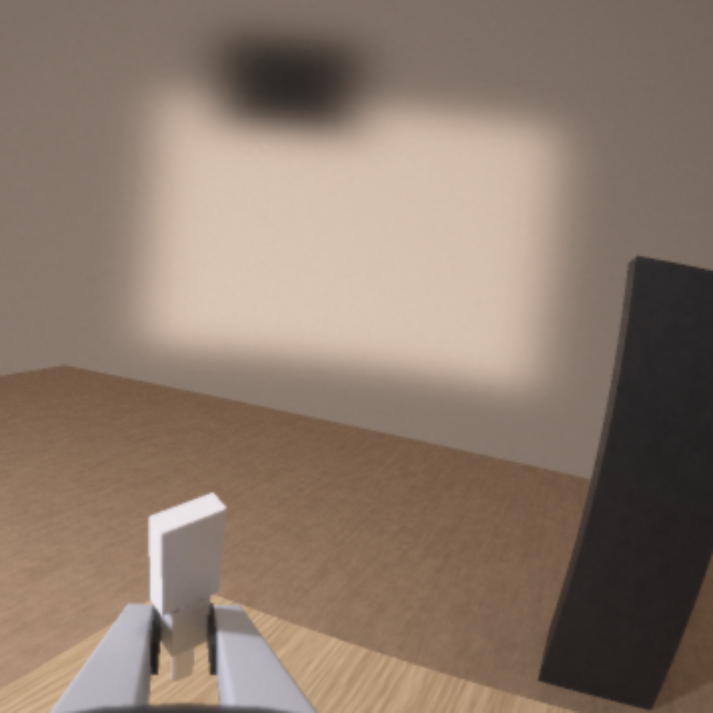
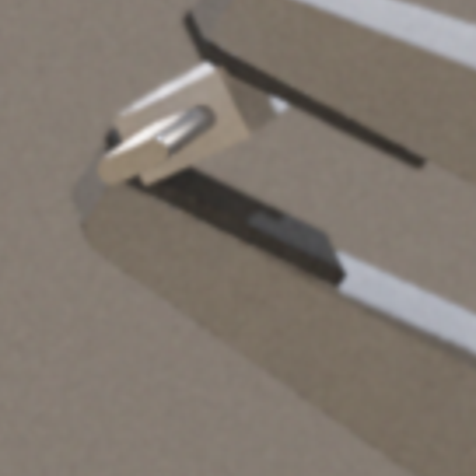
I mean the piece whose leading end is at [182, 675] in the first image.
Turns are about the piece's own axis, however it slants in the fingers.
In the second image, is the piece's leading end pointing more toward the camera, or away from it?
toward
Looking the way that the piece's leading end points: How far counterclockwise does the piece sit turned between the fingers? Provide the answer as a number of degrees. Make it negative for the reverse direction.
30
